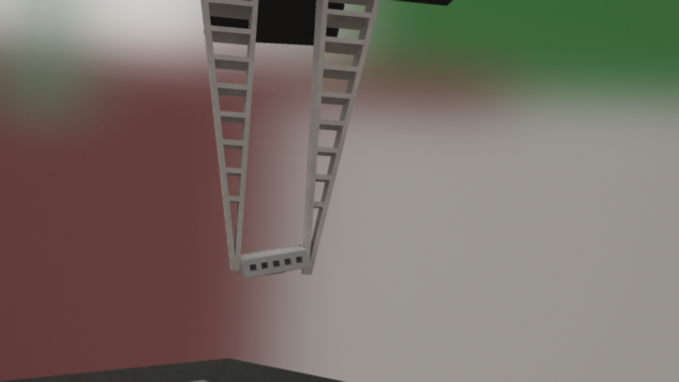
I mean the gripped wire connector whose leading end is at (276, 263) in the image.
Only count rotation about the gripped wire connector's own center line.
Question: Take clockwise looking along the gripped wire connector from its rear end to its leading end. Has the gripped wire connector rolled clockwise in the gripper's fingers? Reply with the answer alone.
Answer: yes
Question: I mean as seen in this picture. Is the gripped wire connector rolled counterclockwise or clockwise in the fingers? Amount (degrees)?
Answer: counterclockwise, 13 deg
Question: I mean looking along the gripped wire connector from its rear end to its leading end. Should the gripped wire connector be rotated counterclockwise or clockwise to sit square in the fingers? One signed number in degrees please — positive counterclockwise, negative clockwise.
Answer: 13
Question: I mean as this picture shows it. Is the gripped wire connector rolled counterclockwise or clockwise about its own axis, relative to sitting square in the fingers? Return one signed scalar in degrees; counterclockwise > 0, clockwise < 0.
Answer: 13
